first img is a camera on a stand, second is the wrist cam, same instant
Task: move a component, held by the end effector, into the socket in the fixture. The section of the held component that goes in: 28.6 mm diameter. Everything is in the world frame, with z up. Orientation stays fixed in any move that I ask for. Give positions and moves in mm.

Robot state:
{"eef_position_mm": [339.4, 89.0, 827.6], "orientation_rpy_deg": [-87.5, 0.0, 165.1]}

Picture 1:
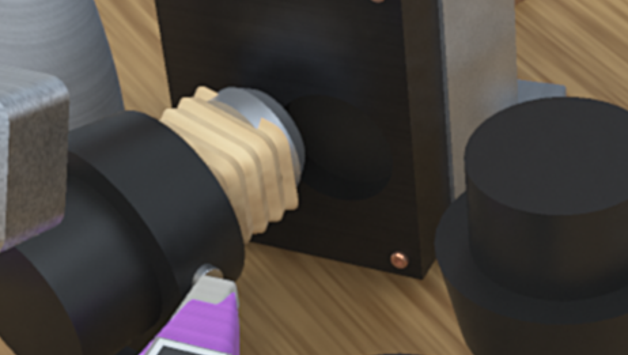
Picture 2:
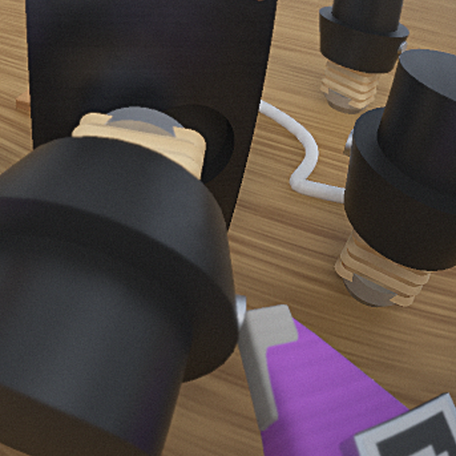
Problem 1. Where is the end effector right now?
[339.4, 89.0, 827.6]
